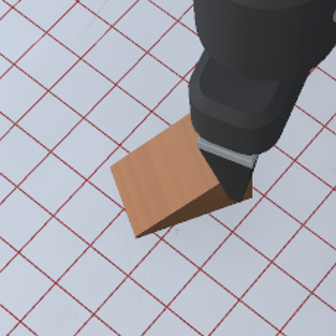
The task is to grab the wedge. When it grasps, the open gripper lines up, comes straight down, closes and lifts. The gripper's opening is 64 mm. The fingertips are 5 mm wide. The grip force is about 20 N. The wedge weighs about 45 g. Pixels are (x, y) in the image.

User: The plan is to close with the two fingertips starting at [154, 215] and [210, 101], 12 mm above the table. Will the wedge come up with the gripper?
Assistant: No.
